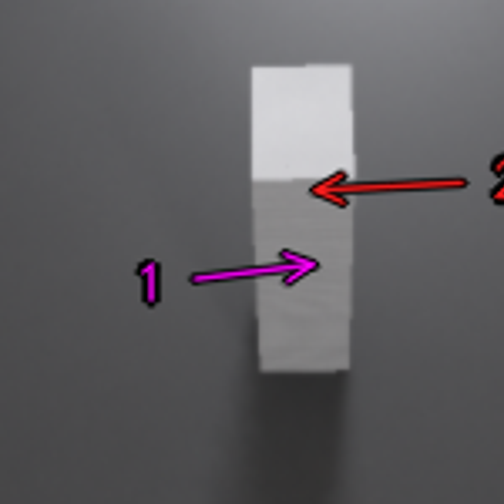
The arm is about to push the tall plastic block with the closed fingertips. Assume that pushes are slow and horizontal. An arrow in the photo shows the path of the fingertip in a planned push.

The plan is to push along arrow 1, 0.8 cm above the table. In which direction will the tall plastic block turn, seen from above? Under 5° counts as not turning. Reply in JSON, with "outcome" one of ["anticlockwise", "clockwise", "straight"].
{"outcome": "clockwise"}

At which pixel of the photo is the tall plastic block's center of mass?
(302, 227)

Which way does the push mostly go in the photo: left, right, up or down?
right
